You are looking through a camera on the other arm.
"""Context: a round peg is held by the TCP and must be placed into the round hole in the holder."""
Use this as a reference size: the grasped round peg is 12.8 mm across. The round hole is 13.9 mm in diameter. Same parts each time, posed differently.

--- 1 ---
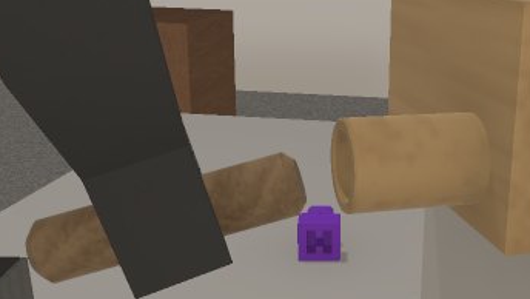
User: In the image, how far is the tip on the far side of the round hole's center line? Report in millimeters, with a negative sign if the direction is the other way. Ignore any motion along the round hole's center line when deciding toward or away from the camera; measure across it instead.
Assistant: 0

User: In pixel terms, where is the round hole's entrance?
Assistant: [342, 166]

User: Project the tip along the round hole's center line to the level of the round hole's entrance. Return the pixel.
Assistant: [342, 177]

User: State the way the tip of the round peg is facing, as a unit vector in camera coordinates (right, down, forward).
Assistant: [0.96, -0.27, 0.02]

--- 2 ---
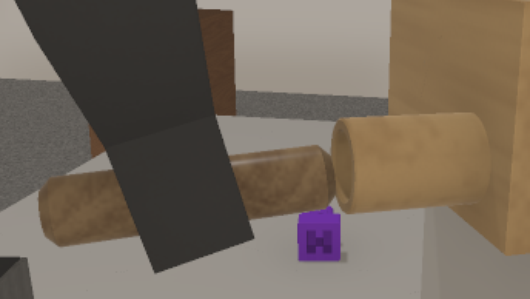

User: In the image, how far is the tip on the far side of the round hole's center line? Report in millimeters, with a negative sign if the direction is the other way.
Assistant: 0

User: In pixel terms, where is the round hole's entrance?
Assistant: [342, 166]

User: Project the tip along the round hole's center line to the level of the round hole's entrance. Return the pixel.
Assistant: [342, 174]

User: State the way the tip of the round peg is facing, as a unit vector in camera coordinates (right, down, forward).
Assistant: [0.95, -0.13, 0.27]

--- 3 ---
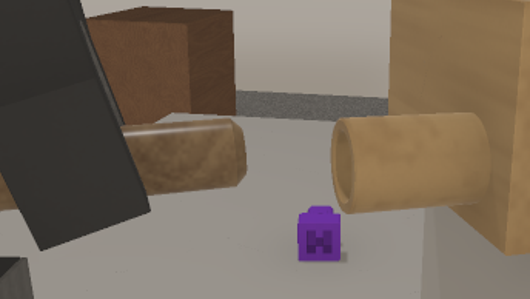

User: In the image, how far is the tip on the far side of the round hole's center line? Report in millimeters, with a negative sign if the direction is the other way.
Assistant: -3

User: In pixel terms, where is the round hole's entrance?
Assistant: [342, 166]

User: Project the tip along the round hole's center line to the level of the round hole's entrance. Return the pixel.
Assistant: [345, 145]

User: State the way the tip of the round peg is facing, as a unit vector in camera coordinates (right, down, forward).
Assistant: [0.95, -0.10, 0.29]

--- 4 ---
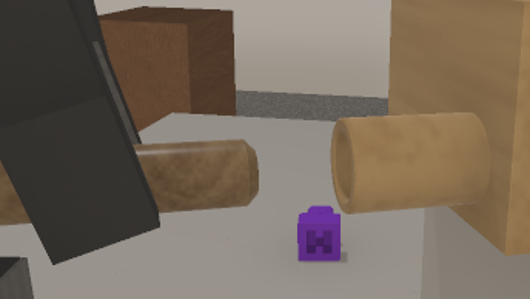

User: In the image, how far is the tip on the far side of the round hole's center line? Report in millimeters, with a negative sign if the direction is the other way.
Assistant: 0

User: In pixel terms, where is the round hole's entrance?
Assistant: [342, 166]

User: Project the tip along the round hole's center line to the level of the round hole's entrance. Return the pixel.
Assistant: [342, 166]

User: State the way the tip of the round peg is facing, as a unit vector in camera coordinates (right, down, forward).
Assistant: [0.94, -0.07, 0.32]

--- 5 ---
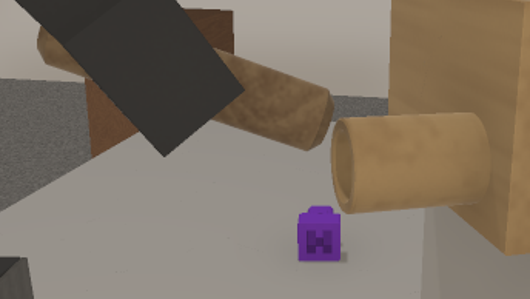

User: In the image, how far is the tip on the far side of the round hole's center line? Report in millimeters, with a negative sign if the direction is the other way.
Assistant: -2

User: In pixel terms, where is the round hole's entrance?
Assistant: [342, 166]

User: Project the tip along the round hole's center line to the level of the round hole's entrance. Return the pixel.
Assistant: [341, 122]

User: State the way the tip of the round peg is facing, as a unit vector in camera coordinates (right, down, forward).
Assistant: [0.92, 0.31, 0.26]

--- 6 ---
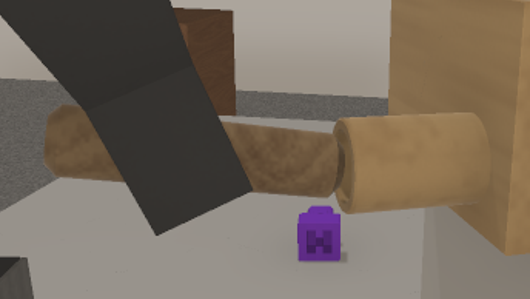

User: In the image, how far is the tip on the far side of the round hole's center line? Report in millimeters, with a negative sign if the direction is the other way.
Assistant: 0

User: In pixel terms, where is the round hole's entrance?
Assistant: [342, 166]

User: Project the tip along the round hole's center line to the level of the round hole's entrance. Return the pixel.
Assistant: [342, 166]

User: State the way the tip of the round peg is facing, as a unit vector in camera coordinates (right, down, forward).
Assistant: [0.93, 0.09, 0.36]

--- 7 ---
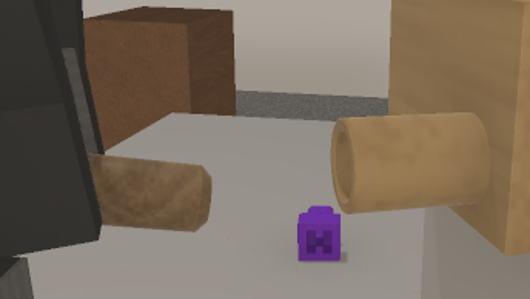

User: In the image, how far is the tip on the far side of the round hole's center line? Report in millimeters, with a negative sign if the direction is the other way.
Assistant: 3

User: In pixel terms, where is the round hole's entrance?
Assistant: [342, 166]

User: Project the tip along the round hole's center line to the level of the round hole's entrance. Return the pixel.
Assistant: [340, 189]

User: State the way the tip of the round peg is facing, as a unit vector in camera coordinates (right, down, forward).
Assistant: [0.94, 0.10, 0.32]

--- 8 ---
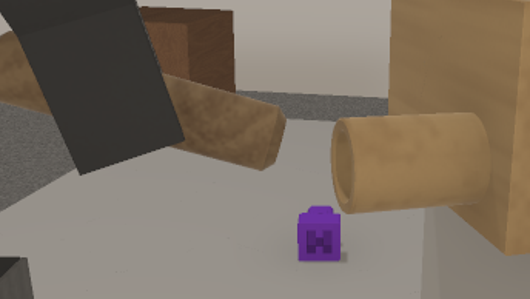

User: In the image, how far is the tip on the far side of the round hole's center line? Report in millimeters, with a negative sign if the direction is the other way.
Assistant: -2

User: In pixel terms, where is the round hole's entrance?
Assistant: [342, 166]

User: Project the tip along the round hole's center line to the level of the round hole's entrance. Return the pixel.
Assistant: [342, 138]

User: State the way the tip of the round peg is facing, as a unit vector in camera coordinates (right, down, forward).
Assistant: [0.95, 0.26, 0.20]
